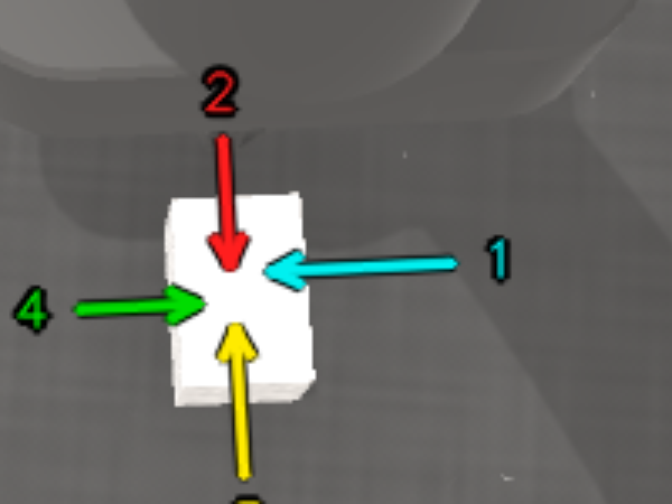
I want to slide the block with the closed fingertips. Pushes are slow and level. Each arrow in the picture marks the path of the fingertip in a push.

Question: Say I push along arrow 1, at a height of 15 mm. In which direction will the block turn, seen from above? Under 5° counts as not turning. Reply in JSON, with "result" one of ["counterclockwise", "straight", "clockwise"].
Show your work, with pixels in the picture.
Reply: The push goes from (451, 263) to (272, 271).
In the picture, it goes mostly left.
The center of mass is at (236, 302).
The push's line passes above the center of mass.
Pushing left, above the center of mass, turns it counterclockwise.
Answer: {"result": "counterclockwise"}
